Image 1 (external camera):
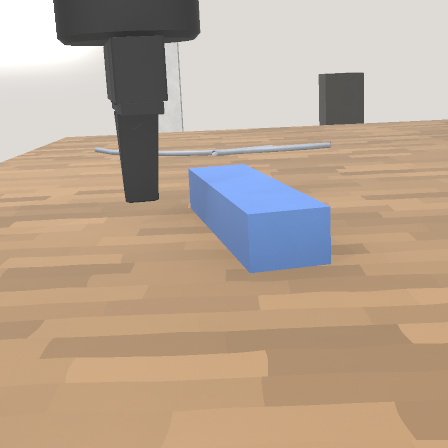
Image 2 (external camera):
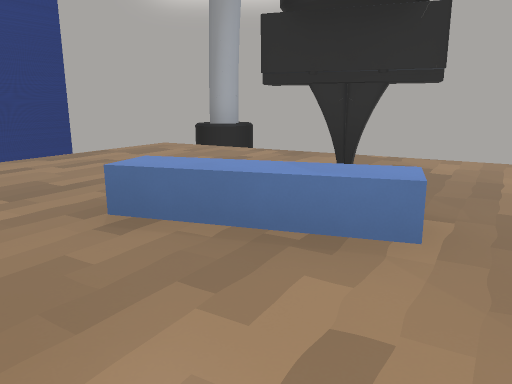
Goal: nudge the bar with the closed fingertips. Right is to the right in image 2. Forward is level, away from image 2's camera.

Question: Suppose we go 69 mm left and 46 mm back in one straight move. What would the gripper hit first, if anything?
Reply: The bar
